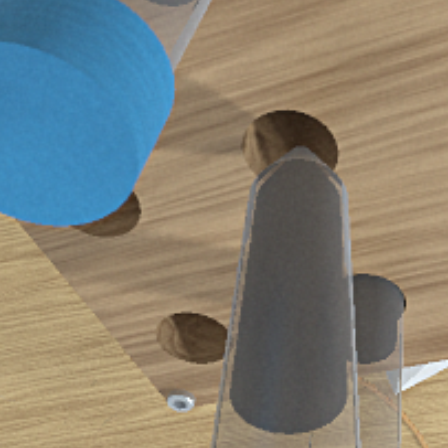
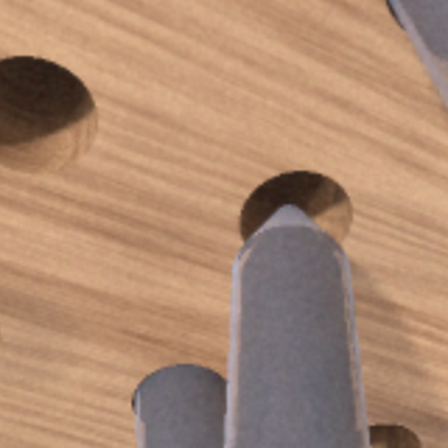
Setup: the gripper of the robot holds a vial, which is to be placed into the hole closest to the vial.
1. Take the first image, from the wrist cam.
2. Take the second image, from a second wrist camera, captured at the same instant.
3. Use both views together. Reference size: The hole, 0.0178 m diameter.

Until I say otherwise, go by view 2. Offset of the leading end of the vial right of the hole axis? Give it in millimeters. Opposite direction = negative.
-1
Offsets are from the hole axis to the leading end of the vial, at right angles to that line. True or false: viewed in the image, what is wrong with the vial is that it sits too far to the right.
False
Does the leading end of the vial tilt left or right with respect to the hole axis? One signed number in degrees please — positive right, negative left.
+6.5
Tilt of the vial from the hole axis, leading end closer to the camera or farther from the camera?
farther
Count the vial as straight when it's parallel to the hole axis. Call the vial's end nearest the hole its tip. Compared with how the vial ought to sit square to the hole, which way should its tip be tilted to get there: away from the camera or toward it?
Toward it
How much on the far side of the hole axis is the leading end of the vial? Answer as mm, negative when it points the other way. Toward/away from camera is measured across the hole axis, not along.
-2
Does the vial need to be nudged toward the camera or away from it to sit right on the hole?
Away from it
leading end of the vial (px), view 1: [301, 156]
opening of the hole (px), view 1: [290, 151]
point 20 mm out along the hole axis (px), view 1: [274, 220]
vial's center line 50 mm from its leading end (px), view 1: [291, 355]
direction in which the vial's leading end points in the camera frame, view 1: [-0.06, -0.57, 0.82]
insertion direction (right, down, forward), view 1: [0.03, -0.63, 0.77]
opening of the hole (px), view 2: [296, 220]
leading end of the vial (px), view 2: [289, 216]
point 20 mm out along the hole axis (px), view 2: [317, 301]
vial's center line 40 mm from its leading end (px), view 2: [295, 397]
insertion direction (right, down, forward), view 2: [-0.15, -0.66, 0.74]
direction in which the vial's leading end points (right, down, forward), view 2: [-0.03, -0.65, 0.76]
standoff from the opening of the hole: 1 mm
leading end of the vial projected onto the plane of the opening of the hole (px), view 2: [288, 212]
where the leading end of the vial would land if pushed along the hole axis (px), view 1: [301, 152]
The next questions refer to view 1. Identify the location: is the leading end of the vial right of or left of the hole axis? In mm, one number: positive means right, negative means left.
+2
